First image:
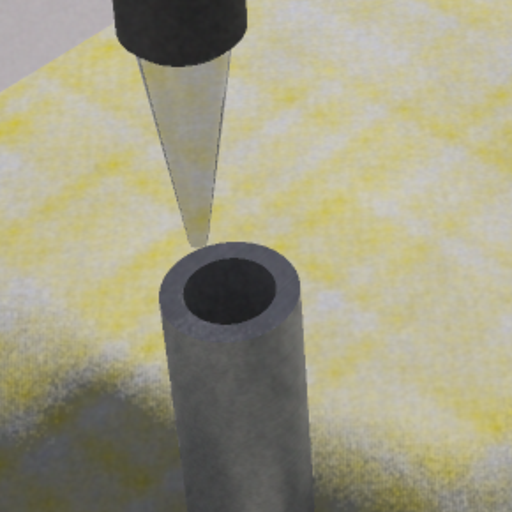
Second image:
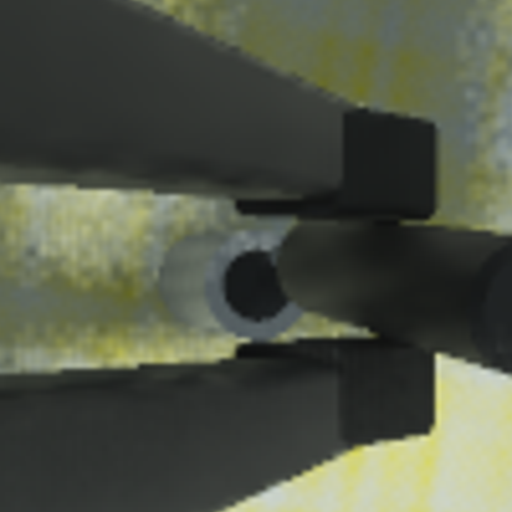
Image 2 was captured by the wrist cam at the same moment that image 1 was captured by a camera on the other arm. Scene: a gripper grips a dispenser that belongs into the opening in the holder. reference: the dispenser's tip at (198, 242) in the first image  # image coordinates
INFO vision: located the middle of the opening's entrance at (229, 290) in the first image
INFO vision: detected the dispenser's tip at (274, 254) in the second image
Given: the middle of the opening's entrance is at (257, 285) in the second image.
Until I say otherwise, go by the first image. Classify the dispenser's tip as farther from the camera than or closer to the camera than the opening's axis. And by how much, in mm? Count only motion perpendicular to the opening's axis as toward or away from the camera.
closer, 3 mm
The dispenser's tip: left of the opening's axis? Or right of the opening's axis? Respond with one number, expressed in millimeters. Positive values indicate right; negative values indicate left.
-2
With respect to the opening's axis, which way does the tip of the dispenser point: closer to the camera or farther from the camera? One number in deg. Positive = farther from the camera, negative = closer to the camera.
-2
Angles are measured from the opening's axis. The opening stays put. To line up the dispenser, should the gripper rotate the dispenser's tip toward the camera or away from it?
Rotate the tip 2° away from the camera.
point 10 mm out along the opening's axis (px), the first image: (222, 213)
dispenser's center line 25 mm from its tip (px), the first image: (180, 12)
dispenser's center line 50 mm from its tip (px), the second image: (398, 280)
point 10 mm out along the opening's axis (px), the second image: (276, 286)
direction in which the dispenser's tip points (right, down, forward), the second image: [-0.24, -0.18, 0.95]
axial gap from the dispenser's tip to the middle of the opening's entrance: 10 mm
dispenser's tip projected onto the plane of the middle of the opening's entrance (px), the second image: (257, 253)
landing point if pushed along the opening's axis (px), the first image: (206, 316)
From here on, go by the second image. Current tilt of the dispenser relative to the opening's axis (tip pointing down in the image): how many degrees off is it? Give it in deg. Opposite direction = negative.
-3
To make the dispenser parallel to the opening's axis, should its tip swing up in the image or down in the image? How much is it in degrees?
down, 3°
